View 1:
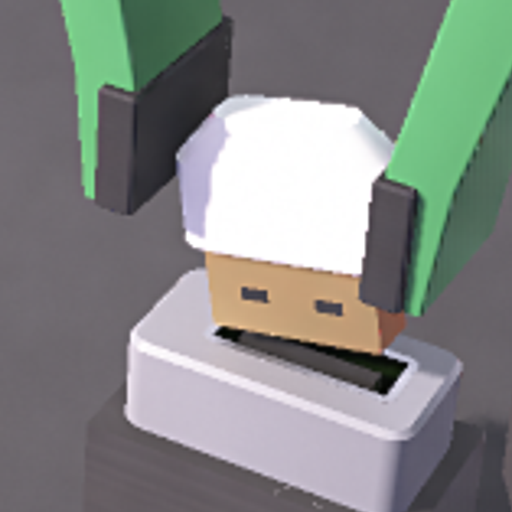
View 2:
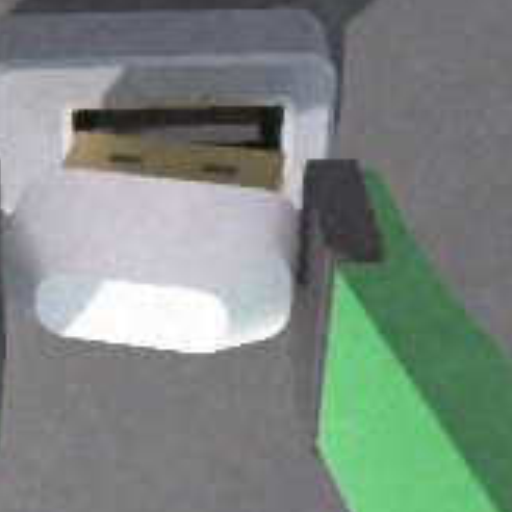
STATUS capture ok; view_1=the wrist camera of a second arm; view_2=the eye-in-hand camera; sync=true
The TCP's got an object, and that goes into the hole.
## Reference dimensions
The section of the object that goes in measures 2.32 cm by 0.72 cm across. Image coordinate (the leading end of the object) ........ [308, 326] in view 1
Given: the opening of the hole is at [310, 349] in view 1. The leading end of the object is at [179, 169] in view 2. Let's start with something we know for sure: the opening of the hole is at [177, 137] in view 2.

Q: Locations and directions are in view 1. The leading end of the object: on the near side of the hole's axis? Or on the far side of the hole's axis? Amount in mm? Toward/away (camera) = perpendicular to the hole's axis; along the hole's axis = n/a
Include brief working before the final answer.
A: View 1: leading end at [308, 326], hole at [310, 349]
View 2: leading end at [179, 169], hole at [177, 137]
Let g be the gap along the axis, d the offset away from view 1's camera, and s the offset to the right in view 1
s ≈ -0.5 mm
In view 1 it looks 2.8 mm out along the axis: 0.8 g + 0.6 d = 2.8
In view 2 it looks 3.5 mm out along the axis: 0.48 g - 0.84 d - 0.25 s = 3.5
Solving: g = 4.6 mm, d = -1.4 mm
Final answer: Near side, 1.4 mm
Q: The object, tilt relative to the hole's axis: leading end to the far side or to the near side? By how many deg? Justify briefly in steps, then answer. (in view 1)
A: If it were straight, the object would be seen about 54° from end-on
It's seen about 60° from end-on
Its rear end leans 60 - 54 = 6° to the far side, so its leading end points to the near side
Final answer: Near side, 6°
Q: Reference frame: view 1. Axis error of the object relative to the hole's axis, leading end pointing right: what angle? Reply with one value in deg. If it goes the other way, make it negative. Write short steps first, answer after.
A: Leading end at [308, 326]
20 mm back along its center line: [293, 183]
If it were straight, that would be at [323, 192]
The difference has a component of 30.4 px left
At about 8.37 px/mm, that's 30.4 / 8.37 = 3.6 mm
Its rear end leans asin(3.6 / 20) = 10° that way, so its leading end points right
Final answer: 10
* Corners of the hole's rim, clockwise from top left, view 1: [239, 304], [410, 364], [385, 396], [212, 335]
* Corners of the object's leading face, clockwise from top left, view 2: [78, 130], [286, 151], [281, 208], [78, 186]
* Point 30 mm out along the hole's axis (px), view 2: [191, 287]
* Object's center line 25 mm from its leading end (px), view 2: [138, 289]
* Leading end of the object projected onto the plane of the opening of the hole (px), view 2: [178, 149]
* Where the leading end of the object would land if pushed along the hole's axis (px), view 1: [305, 355]
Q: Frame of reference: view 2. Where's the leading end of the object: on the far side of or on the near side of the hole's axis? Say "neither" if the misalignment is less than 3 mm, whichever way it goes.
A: neither
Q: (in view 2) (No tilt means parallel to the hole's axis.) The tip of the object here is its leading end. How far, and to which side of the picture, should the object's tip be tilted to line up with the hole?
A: 12° to the left
